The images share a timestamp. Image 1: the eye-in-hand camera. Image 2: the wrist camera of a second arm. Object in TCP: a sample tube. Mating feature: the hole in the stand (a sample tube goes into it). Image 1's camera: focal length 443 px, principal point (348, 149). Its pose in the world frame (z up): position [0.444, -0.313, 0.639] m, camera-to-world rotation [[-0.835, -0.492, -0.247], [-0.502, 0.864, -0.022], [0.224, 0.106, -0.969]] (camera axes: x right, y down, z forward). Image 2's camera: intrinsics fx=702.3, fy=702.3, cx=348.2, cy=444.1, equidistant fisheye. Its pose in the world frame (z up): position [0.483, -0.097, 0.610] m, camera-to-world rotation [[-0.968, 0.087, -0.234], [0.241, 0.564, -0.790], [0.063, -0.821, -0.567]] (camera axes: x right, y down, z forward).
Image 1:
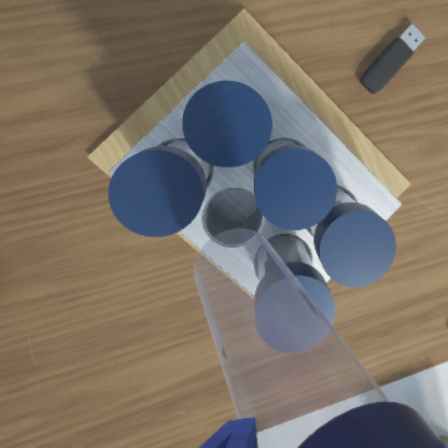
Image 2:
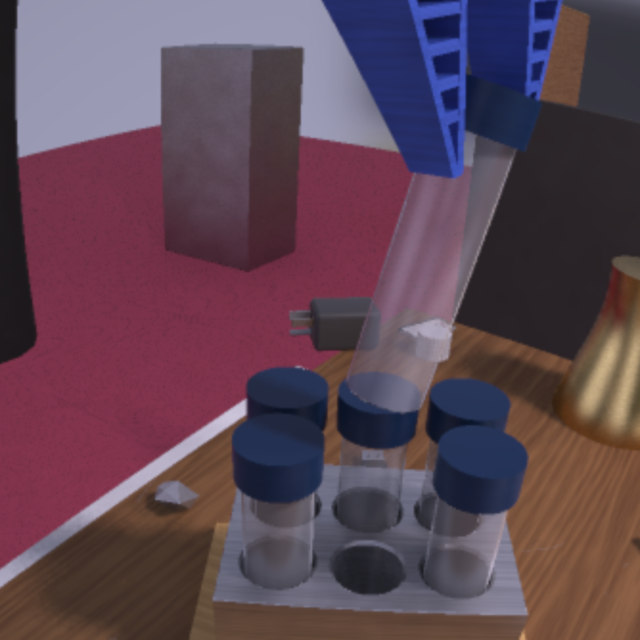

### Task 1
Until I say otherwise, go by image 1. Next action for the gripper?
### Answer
Swing the sample tube's back end 13° left and 5° up in the image, pivoting on its tip. Move the sample tube 2.0 mm left and 3.1 mm down in the image. Then slide it straight in.
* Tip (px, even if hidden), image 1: (234, 264)
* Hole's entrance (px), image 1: (233, 217)
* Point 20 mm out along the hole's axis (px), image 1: (232, 230)
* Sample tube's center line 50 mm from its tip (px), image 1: (286, 364)
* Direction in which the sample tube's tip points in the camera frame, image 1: [-0.44, -0.19, 0.88]
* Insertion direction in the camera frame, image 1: [-0.22, -0.11, 0.97]
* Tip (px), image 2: (383, 394)
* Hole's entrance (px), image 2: (368, 566)
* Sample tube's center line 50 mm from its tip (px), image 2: (438, 237)
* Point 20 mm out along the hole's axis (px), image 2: (373, 524)
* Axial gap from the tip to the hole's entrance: 68.3 mm
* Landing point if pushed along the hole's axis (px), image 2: (365, 559)
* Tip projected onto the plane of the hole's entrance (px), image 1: (238, 210)
